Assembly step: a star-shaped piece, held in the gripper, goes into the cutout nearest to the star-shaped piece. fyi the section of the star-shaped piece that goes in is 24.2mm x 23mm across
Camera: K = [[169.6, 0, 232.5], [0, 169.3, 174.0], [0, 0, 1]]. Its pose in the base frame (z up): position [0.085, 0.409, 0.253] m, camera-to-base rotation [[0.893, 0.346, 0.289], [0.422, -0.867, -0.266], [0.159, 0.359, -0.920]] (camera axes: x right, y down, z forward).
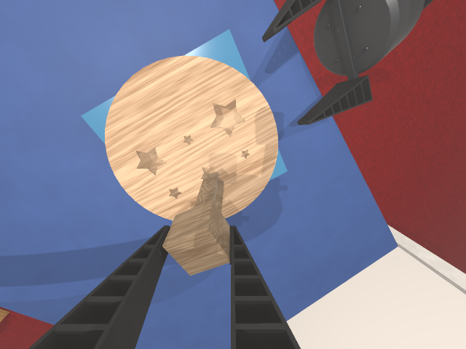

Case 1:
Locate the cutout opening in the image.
(209,173)

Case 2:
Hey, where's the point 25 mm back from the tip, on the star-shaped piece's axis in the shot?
(210,191)

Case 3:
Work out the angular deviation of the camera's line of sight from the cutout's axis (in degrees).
21

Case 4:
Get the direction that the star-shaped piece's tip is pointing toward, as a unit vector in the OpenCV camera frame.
[-0.01, -0.44, 0.90]

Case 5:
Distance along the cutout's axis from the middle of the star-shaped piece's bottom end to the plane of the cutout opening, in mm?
Can't tell exactly from this far: about 3 to 26 mm. A closer look would help.

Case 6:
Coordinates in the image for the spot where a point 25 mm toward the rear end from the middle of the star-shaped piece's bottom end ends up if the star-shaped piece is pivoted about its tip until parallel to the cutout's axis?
(214,189)

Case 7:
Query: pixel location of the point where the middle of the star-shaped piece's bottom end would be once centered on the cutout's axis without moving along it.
(210,178)

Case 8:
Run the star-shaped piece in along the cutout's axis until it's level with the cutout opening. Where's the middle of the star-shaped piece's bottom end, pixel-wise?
(212,174)

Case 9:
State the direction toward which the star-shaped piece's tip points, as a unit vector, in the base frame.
[0.10, 0.14, -0.98]

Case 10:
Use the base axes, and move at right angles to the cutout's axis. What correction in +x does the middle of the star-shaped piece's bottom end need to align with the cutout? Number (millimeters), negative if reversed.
-3.8

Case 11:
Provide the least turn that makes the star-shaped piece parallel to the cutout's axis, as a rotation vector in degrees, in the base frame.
[-8, 6, 0]

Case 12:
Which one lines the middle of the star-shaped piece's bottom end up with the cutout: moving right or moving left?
Left

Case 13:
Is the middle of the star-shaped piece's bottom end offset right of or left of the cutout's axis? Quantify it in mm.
3.4 mm right

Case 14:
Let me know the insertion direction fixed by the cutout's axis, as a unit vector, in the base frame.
[0.00, 0.00, -1.00]

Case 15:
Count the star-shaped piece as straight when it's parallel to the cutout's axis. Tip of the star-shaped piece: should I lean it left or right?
Left.

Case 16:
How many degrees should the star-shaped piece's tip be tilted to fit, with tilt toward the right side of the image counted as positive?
-9°

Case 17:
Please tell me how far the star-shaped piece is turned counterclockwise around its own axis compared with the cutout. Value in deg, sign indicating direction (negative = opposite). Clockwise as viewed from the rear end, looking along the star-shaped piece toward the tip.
-1

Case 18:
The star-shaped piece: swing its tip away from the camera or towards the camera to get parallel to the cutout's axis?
Away

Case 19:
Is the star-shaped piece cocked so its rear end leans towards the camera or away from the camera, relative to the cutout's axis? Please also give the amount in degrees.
5 degrees away
